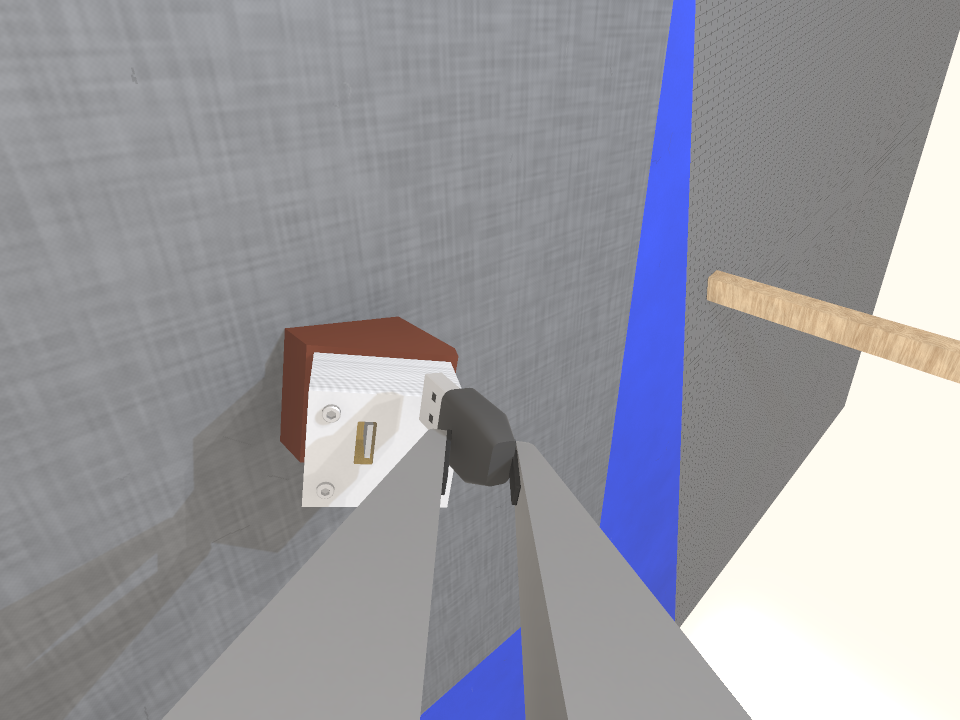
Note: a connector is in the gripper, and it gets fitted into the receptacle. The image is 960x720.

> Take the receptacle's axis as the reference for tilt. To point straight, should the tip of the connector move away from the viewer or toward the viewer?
away
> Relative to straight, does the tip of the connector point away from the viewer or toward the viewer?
toward
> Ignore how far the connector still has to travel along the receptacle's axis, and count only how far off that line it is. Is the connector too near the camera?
Yes
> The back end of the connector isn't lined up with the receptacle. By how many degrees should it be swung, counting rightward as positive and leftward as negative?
-18.6°
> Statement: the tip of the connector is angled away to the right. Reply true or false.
false
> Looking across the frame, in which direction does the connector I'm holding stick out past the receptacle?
To the right.
